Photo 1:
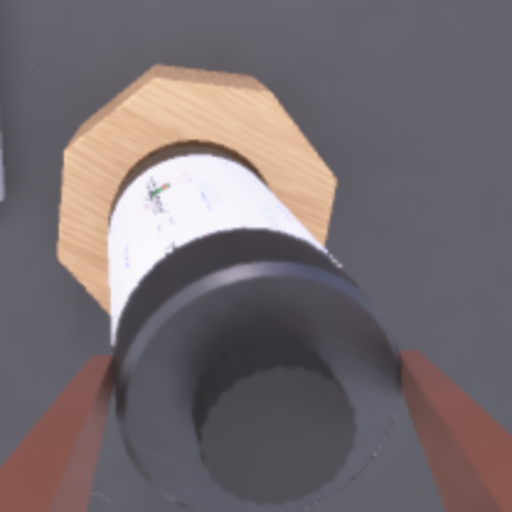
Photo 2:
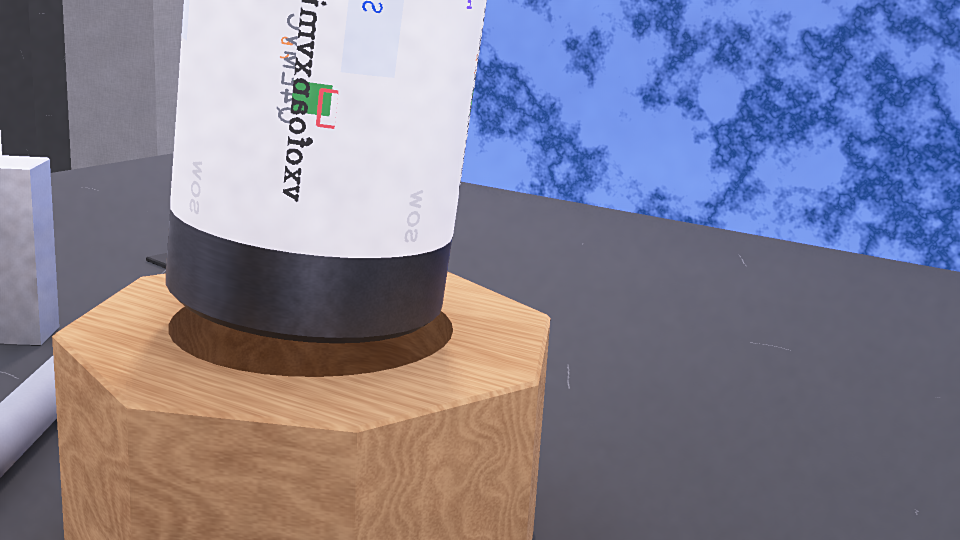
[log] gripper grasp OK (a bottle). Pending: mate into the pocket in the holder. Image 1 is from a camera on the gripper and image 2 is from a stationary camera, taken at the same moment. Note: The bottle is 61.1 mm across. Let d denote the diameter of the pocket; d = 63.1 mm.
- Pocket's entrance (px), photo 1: (193, 220)
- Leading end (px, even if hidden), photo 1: (189, 225)
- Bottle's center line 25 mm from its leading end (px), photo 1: (198, 246)
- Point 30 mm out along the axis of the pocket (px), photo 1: (197, 246)
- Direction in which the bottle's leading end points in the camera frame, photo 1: [-0.12, -0.29, 0.95]
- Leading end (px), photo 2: (306, 296)
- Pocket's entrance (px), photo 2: (313, 323)
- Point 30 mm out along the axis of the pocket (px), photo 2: (315, 193)
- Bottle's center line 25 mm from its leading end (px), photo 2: (317, 188)
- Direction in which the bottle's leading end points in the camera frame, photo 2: [-0.15, 0.95, 0.27]
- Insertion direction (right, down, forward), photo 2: [-0.06, 0.96, 0.28]
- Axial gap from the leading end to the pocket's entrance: 6.2 mm
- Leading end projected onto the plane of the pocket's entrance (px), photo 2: (305, 322)
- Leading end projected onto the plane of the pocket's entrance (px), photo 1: (189, 220)
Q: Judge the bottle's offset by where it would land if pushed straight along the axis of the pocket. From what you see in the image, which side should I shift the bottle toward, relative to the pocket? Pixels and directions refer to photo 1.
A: The right
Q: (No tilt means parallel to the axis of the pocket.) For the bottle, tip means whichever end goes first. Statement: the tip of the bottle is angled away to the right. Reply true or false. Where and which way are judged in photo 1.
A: false
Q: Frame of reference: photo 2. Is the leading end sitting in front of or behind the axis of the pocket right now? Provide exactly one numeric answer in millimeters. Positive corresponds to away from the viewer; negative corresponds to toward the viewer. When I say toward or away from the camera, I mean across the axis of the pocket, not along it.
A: +0.5
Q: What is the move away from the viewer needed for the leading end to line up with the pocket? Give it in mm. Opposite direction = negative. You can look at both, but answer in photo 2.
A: -0.5
